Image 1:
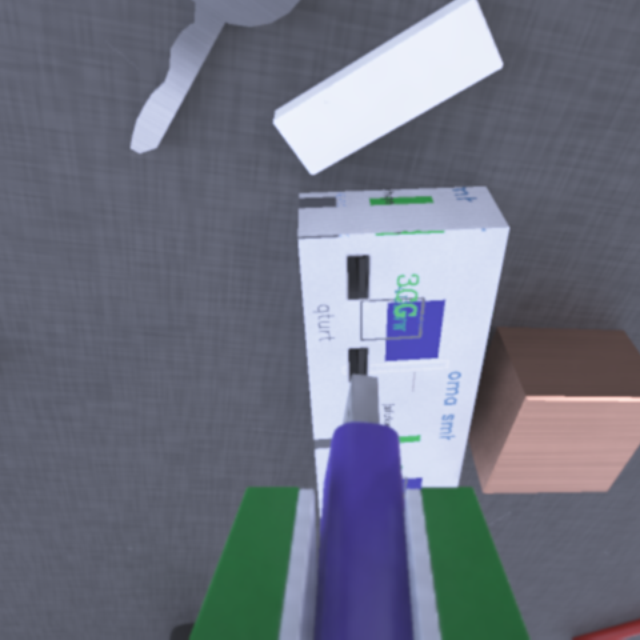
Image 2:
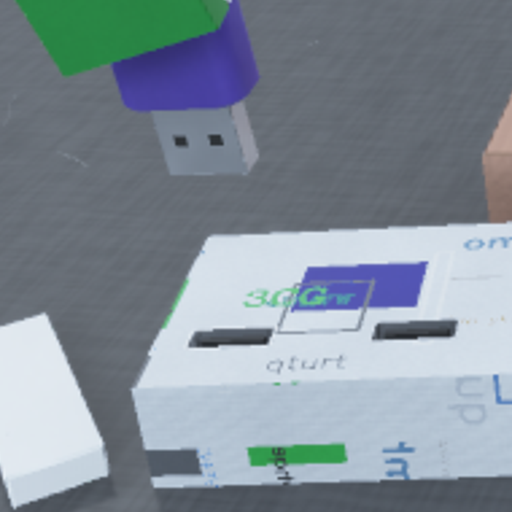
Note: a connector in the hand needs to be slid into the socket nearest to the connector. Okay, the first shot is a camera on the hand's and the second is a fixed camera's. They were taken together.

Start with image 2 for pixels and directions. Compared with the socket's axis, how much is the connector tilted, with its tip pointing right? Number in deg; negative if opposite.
+5

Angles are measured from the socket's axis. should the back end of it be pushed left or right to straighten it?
right

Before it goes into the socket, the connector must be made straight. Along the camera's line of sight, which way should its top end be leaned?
Away from the camera

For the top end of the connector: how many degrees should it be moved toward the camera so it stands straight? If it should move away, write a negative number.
-3°

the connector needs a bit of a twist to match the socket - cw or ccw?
ccw

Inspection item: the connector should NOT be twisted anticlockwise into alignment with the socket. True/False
False

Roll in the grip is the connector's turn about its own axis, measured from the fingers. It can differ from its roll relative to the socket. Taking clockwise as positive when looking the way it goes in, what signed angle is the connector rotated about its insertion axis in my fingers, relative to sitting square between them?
9°

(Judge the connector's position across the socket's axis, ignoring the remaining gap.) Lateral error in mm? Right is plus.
2.3 mm

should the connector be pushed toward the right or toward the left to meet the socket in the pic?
toward the left

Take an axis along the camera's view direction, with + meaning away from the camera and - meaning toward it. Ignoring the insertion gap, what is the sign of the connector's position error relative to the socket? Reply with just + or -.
-

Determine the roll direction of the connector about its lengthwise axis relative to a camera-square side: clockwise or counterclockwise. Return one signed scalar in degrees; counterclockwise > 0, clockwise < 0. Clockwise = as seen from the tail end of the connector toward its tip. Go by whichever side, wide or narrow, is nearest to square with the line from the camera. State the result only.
-30
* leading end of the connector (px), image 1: [359, 399]
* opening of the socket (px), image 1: [358, 277]
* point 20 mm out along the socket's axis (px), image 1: [366, 345]
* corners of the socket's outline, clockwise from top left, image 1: [346, 255], [370, 254], [369, 299], [347, 300]
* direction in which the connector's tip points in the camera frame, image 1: [0.00, -0.52, 0.86]
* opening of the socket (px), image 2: [231, 337]
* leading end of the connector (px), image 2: [214, 166]
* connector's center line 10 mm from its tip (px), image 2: [196, 105]
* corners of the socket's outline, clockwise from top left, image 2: [194, 330], [275, 327], [268, 345], [186, 348]
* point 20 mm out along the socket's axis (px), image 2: [208, 220]
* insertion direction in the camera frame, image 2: [0.08, 0.91, 0.41]
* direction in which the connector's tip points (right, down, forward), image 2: [0.15, 0.87, 0.47]
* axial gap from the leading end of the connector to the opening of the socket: 29.5 mm
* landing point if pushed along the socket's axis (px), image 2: [248, 344]
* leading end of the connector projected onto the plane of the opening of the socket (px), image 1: [349, 289]

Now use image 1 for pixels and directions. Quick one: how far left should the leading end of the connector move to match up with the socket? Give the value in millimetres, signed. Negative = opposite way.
-2.2
